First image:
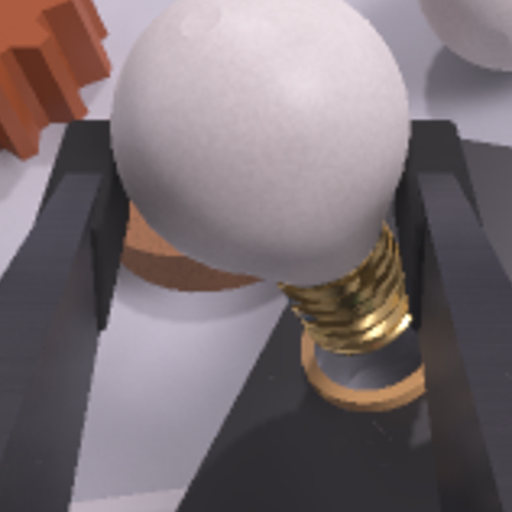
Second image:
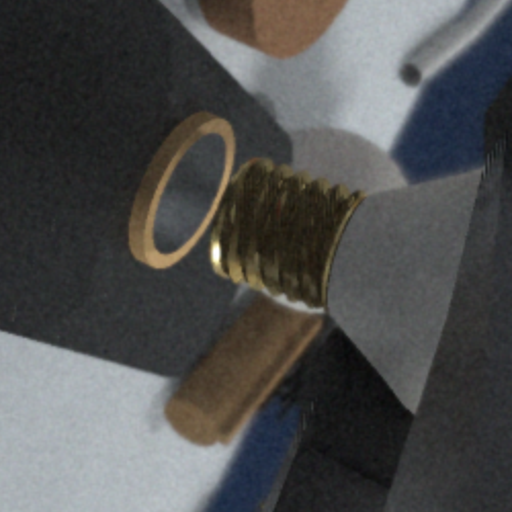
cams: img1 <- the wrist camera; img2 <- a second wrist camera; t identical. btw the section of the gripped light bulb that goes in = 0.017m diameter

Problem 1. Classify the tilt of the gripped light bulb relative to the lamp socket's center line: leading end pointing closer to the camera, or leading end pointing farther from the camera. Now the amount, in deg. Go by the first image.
1.8 degrees closer

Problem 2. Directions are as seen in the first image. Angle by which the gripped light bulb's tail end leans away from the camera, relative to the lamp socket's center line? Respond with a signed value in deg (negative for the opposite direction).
1.8

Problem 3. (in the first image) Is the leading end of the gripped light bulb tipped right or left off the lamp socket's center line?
Right

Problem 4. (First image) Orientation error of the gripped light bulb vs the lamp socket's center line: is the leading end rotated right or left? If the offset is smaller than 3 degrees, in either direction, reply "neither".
Right

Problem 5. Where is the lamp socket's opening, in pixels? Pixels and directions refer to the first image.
(373, 338)

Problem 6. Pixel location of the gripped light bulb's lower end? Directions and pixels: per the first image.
(362, 308)

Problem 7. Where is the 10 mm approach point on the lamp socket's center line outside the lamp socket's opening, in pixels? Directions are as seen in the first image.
(358, 296)

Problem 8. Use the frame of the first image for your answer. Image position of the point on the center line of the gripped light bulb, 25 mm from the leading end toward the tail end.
(299, 195)

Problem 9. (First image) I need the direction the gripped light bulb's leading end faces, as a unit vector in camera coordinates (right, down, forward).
[0.36, 0.62, 0.69]

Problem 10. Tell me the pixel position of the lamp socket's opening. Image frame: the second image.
(190, 194)

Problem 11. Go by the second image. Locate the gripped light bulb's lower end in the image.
(238, 216)

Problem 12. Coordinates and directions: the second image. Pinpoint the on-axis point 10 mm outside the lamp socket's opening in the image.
(256, 225)

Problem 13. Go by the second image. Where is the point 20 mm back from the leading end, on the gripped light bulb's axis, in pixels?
(378, 263)

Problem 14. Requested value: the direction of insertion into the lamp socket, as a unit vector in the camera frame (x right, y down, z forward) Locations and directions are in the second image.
[-0.89, -0.41, 0.18]

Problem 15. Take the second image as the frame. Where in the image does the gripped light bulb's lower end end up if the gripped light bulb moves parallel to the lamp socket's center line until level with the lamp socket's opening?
(191, 193)

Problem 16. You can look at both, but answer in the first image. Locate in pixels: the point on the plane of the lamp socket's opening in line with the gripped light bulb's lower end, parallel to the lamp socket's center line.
(373, 338)
